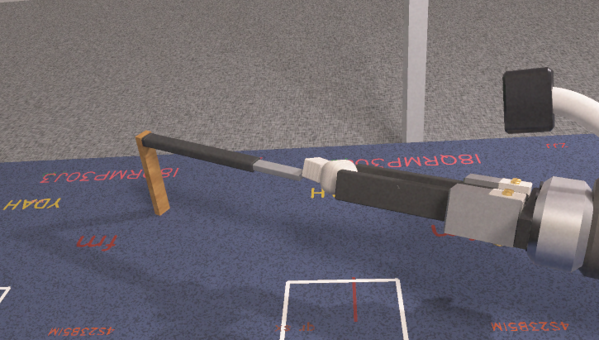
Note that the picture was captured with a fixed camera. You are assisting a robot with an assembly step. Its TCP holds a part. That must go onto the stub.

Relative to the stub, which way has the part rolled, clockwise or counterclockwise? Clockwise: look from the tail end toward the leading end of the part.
Clockwise

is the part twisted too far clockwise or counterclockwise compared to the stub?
clockwise

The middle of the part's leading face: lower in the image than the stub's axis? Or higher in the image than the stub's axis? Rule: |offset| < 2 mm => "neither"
Higher

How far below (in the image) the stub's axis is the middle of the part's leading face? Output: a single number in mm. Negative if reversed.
-7

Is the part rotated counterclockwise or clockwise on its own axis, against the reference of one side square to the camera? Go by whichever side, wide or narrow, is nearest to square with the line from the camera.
Counterclockwise
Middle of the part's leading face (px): x=310, y=166
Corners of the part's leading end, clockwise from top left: x=304, y=158, x=319, y=157, x=316, y=174, x=301, y=176
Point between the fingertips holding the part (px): x=346, y=180
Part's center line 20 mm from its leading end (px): x=334, y=175
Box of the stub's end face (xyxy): [298, 169, 305, 181]
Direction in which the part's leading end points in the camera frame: [-0.74, -0.29, 0.61]
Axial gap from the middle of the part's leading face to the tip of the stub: 4 mm
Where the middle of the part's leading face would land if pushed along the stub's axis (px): x=306, y=165
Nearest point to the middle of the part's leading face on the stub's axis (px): x=306, y=176
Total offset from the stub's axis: 7 mm
